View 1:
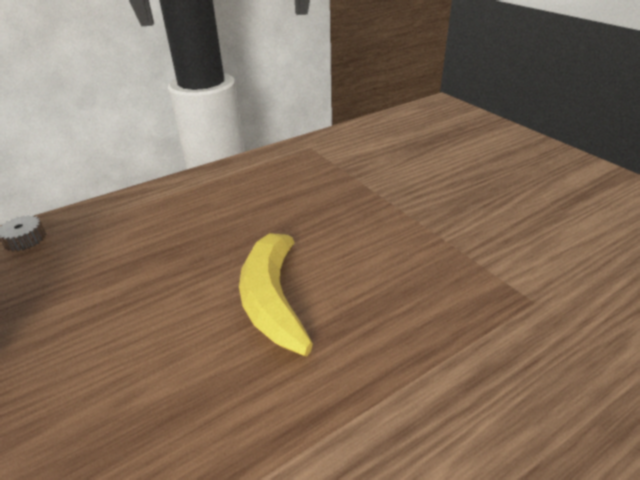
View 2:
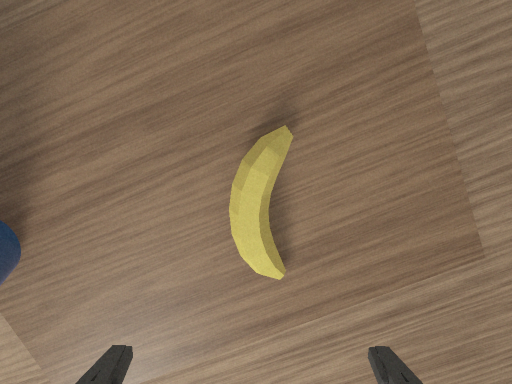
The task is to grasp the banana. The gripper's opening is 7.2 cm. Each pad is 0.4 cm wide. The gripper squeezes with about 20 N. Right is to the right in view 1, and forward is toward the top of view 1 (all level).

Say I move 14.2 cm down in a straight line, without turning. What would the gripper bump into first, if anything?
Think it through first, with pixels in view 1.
Path of the gripper's tip: (226, 19) to (256, 238)
Height above the table: 18.3 cm to 4.0 cm
Nothing is in the way.
Answer: Nothing
